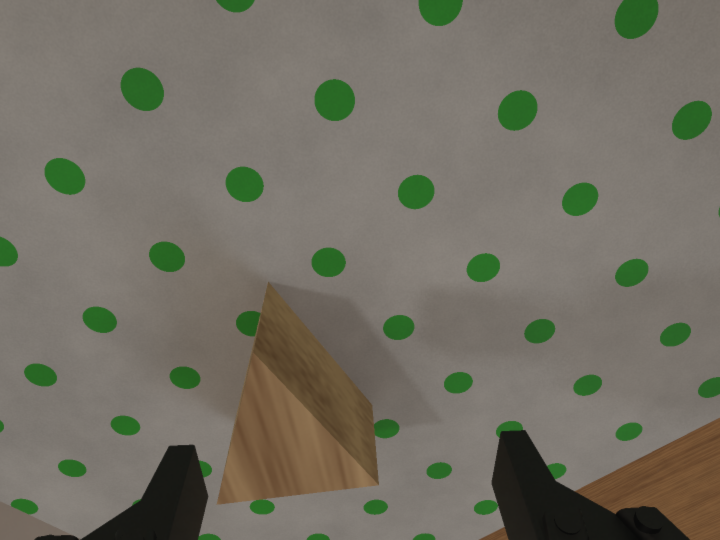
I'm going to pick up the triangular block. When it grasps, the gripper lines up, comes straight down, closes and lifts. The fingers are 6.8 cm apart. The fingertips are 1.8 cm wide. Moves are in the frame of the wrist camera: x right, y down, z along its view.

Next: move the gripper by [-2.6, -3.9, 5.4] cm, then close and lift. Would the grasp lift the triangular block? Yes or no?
No

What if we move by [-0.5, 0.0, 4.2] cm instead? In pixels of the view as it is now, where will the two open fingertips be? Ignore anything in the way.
[226, 418] and [443, 409]

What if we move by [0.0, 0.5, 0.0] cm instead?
[201, 493] and [495, 480]
